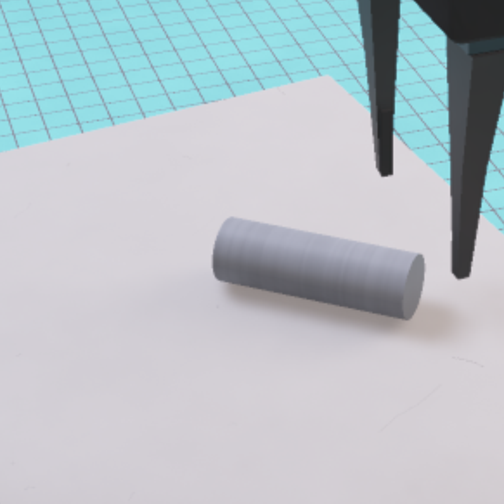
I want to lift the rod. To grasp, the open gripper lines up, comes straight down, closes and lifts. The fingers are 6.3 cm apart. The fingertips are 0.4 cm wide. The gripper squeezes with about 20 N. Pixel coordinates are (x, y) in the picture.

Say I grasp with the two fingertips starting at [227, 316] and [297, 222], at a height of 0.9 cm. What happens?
It's held firmly, and lifts cleanly.
